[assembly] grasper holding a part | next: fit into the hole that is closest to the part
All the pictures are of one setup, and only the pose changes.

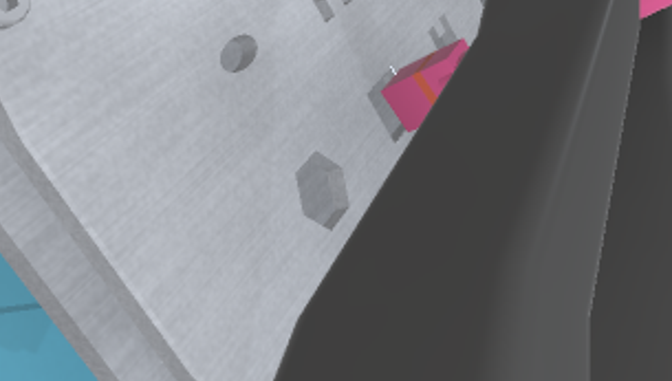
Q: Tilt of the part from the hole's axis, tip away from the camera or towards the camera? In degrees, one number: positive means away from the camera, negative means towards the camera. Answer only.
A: -1

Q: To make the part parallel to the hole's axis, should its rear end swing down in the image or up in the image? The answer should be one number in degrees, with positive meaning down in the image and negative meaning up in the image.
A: 7

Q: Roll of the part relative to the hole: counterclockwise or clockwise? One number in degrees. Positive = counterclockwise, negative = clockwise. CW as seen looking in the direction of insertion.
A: -1

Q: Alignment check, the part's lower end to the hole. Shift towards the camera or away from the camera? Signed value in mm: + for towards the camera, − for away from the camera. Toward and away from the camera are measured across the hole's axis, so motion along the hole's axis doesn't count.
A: 0

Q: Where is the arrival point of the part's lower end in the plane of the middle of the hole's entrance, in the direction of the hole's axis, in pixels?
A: (394, 103)

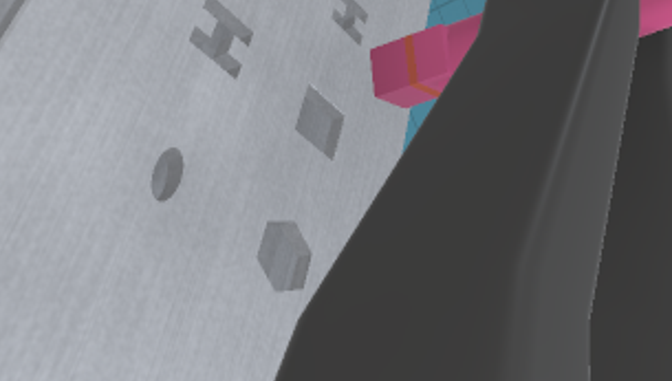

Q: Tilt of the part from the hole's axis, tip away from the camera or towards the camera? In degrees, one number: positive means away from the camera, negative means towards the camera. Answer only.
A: -2

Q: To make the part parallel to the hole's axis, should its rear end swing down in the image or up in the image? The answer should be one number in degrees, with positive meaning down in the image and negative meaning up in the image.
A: 0

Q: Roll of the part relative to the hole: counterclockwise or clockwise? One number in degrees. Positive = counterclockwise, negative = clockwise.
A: 23

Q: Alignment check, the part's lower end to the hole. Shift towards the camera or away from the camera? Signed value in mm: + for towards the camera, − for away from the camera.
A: 3

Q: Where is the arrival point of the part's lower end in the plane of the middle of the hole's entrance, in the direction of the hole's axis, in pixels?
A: (327, 100)

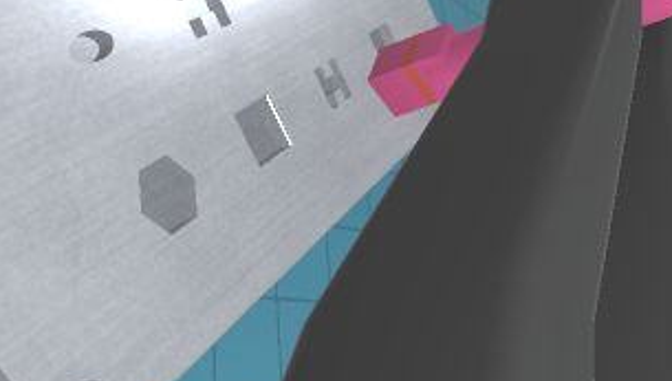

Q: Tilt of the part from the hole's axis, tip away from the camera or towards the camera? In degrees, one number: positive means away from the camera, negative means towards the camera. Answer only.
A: 0

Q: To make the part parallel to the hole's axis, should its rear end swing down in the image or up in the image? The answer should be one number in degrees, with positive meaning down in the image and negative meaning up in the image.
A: 0

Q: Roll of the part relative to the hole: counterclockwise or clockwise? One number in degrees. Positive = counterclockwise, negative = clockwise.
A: 22

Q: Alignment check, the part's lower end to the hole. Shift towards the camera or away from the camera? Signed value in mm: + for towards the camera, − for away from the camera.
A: 3

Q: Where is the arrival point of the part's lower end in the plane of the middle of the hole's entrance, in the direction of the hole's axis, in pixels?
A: (274, 123)
